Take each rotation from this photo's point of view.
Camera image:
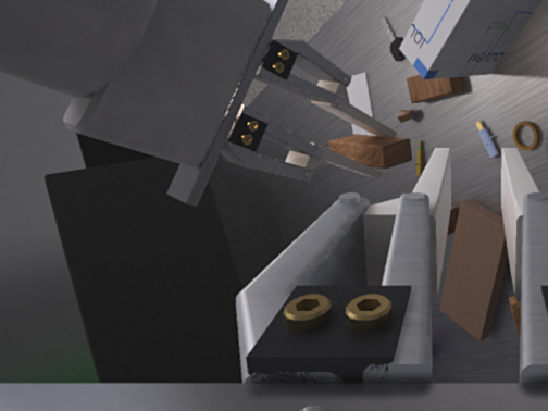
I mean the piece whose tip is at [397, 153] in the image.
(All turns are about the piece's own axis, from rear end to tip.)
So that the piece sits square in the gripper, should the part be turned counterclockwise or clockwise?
clockwise
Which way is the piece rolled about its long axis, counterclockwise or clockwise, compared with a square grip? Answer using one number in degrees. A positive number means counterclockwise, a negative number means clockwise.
31
